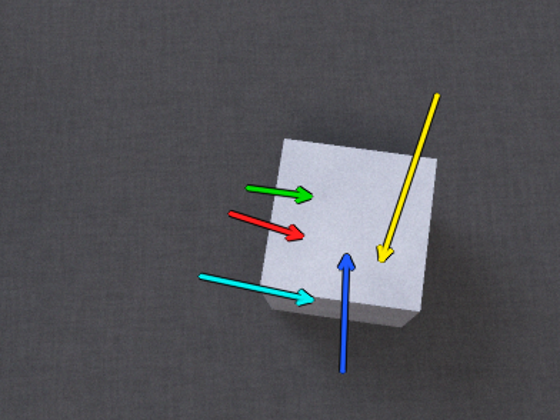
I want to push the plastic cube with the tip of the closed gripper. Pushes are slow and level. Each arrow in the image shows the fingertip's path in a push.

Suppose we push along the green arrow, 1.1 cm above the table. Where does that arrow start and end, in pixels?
From (247, 188) to (309, 196)

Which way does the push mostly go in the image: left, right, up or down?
right

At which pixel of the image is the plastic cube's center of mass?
(347, 240)

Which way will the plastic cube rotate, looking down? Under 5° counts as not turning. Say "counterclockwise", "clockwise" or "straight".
clockwise
